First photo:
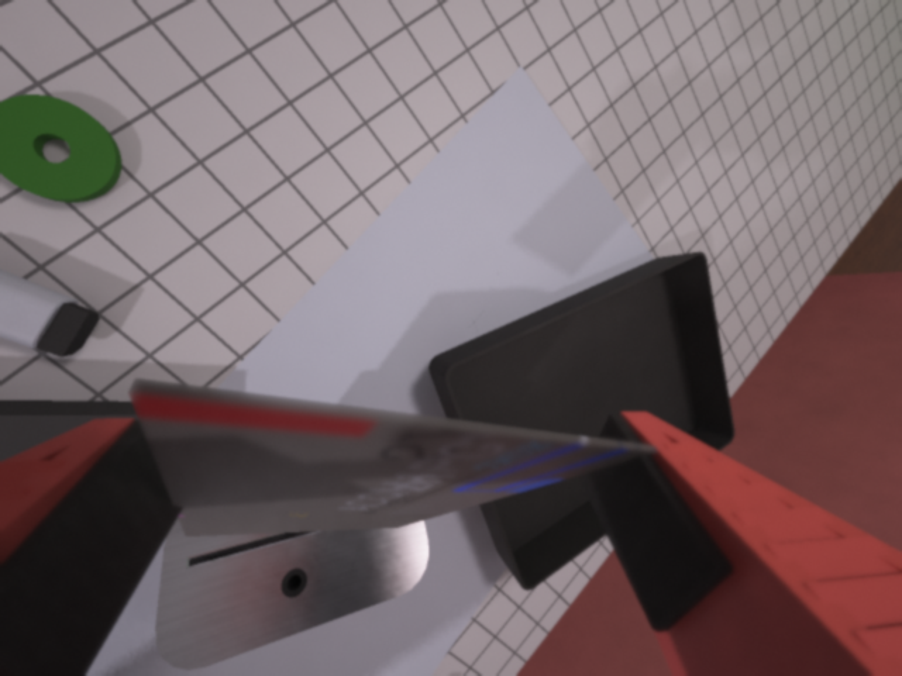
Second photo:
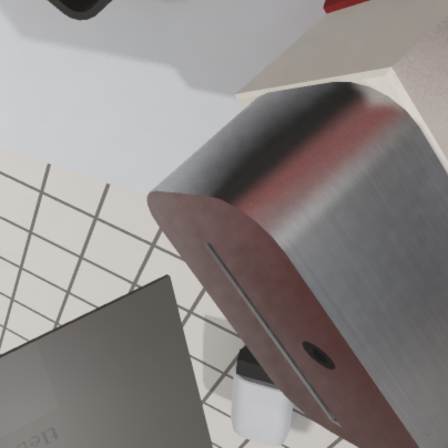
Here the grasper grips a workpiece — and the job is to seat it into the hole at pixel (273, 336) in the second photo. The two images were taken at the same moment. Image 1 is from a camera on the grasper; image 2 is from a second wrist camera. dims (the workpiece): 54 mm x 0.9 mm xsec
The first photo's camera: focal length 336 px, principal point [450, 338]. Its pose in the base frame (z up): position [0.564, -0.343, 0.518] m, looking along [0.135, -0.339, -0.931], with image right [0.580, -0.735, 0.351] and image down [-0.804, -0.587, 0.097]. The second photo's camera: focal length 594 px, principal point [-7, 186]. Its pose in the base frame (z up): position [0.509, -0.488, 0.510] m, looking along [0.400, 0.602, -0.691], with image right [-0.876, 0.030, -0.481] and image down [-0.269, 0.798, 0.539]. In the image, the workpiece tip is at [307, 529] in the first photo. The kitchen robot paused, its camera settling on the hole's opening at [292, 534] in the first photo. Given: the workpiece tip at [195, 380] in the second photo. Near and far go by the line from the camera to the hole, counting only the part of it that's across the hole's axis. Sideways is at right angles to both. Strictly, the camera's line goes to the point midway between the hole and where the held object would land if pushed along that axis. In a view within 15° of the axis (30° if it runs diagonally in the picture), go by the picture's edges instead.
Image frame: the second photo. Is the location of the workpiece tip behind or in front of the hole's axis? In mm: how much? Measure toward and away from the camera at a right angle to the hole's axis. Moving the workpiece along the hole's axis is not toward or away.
4.3 mm in front
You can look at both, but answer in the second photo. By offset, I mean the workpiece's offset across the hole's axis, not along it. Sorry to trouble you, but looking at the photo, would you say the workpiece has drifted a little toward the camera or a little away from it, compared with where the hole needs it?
toward
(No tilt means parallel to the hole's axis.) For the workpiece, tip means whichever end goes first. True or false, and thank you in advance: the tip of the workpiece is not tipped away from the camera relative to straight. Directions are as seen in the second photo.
False
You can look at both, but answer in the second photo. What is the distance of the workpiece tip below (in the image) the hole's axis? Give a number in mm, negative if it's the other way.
-4.5
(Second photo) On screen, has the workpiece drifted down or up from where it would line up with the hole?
Up
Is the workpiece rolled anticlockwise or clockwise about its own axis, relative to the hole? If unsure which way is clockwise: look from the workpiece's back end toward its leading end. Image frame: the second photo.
Clockwise
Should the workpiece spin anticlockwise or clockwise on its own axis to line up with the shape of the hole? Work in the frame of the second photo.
Anticlockwise
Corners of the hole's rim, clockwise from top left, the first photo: [189, 558], [378, 507], [379, 514], [189, 566]
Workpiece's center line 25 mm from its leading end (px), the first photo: [330, 517]
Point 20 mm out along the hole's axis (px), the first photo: [282, 533]
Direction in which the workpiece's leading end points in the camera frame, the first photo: [-0.51, 0.51, 0.69]
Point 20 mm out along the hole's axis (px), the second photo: [210, 398]
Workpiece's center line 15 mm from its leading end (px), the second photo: [135, 412]
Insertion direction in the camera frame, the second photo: [0.76, -0.63, 0.16]
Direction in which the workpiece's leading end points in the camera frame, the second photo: [0.90, -0.38, 0.20]
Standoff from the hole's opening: 20.5 mm
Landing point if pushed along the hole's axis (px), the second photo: [261, 317]
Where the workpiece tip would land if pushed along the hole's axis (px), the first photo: [313, 531]
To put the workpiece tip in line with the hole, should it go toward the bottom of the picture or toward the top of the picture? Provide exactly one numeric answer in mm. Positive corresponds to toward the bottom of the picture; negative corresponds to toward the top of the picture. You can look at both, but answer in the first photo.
0.9
